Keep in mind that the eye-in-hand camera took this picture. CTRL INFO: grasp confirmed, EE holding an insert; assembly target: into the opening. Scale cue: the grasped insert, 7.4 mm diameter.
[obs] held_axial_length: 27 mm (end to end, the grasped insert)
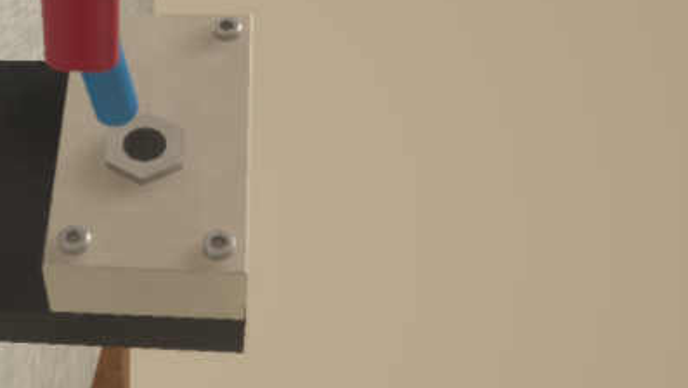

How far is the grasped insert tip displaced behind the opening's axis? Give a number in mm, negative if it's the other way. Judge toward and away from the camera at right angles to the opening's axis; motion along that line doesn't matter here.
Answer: -16.6
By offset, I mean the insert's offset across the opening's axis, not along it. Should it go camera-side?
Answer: No.
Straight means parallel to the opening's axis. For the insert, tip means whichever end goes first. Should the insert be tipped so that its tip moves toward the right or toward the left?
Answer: Its tip should move toward the left.
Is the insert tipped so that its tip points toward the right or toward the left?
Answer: Its tip points toward the right.
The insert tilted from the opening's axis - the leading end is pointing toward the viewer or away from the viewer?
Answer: away
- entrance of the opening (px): (144, 144)
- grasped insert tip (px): (116, 108)
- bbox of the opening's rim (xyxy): [122, 127, 166, 161]
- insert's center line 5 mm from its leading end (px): (111, 90)
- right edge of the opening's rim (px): (166, 142)
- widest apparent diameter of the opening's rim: 44 px
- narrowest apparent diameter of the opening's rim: 34 px
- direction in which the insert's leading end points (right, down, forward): [0.20, 0.46, 0.86]
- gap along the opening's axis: 30.3 mm
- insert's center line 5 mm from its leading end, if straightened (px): (115, 87)
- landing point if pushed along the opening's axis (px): (125, 214)
